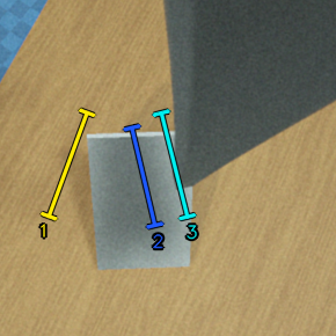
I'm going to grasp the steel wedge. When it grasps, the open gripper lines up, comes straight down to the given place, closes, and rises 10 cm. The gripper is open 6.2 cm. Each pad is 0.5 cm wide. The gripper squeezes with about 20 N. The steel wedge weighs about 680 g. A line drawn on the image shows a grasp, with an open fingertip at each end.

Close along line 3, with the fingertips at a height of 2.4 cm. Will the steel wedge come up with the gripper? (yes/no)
no
